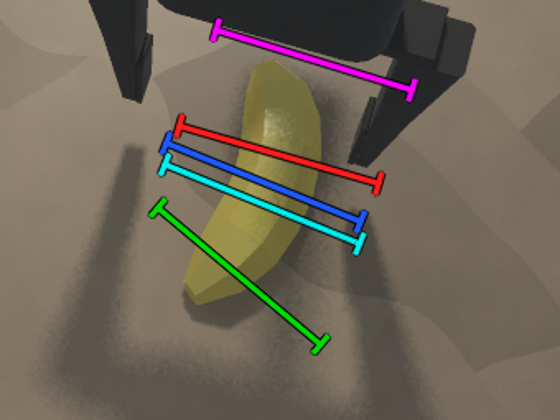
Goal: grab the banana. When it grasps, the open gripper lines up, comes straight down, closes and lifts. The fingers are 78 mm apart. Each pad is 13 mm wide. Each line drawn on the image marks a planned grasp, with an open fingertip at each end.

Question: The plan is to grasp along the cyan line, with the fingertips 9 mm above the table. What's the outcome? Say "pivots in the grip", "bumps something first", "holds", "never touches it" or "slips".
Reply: holds
